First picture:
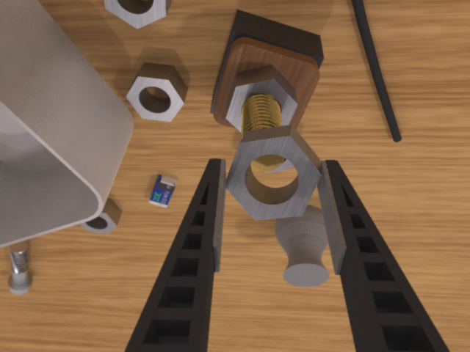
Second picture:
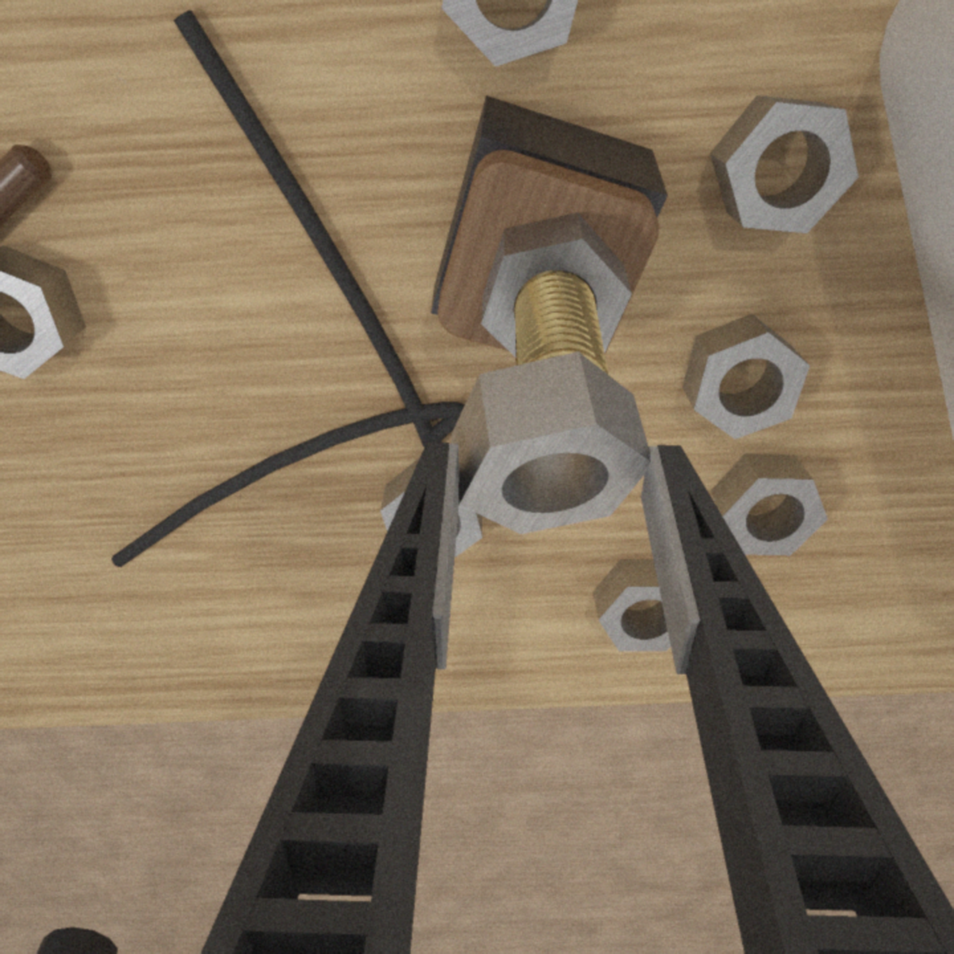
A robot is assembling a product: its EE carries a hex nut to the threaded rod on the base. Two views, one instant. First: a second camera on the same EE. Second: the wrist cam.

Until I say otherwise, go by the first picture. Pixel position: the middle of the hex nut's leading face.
(275, 165)

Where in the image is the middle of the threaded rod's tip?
(262, 155)

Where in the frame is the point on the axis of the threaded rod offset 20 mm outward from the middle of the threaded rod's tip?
(264, 184)

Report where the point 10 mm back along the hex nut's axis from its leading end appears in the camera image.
(272, 173)

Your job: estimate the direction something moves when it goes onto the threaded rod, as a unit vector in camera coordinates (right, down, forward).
[0.03, -0.62, 0.78]

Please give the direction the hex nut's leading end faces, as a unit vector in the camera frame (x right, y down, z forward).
[0.17, -0.36, 0.92]

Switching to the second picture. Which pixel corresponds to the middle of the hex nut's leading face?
(540, 413)

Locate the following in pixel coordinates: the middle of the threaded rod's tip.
(563, 393)

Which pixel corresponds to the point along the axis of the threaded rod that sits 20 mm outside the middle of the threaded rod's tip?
(568, 452)

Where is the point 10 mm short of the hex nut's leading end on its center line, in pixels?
(549, 454)

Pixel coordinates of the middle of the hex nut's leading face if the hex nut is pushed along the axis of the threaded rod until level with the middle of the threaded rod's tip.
(539, 393)

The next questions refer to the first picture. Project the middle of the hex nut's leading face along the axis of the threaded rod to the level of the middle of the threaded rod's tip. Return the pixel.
(274, 154)

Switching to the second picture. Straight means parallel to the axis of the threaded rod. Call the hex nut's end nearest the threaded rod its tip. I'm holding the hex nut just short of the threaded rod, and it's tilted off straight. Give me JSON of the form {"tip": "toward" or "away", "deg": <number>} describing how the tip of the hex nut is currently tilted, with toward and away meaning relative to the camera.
{"tip": "toward", "deg": 18.1}

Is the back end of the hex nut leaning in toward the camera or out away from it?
away

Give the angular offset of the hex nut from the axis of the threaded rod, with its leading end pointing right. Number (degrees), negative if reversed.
-6.0
